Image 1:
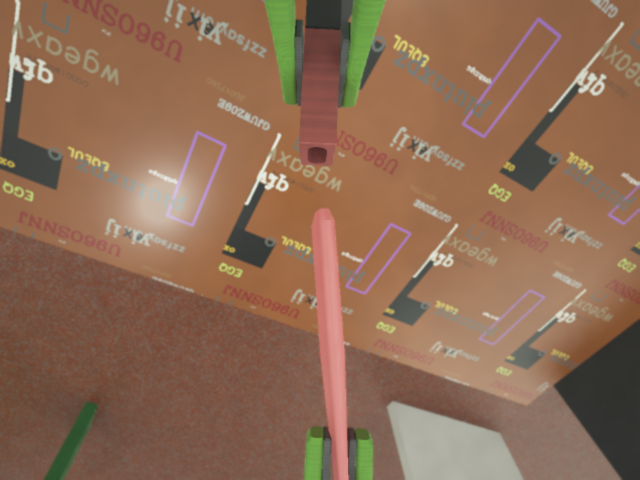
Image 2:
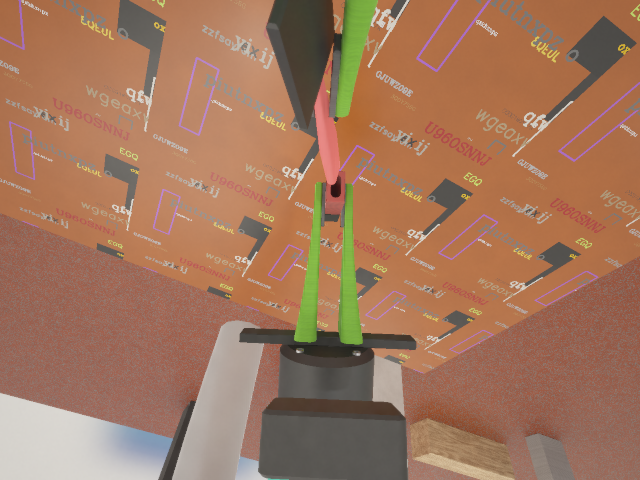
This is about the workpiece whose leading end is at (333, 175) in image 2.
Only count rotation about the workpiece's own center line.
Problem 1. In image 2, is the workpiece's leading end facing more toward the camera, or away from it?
away
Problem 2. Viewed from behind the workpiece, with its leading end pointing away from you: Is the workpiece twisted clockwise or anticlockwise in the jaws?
clockwise
